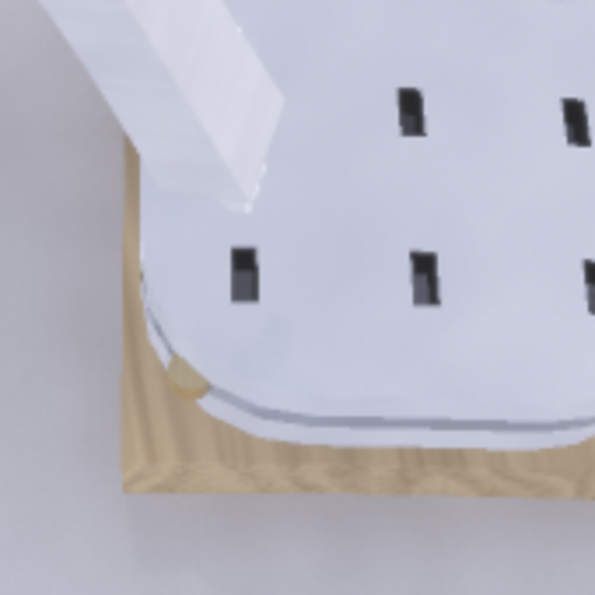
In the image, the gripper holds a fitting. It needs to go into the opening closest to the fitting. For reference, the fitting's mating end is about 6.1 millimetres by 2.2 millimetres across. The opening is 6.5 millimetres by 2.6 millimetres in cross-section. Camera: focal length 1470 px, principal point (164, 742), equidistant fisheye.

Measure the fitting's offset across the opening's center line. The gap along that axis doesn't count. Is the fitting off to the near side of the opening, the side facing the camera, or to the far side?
far

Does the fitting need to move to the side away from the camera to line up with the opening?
No

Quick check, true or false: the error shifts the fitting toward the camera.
False

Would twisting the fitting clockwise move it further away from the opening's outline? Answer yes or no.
Yes

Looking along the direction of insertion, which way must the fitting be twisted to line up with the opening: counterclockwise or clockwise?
counterclockwise

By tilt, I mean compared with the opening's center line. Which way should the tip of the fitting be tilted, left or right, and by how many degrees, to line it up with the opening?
Left, 19 degrees

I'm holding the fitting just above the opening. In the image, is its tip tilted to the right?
Yes

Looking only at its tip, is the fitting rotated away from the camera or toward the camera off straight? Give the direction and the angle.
Away from the camera, 3°

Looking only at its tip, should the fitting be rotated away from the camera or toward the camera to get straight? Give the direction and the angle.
Toward the camera, 3°
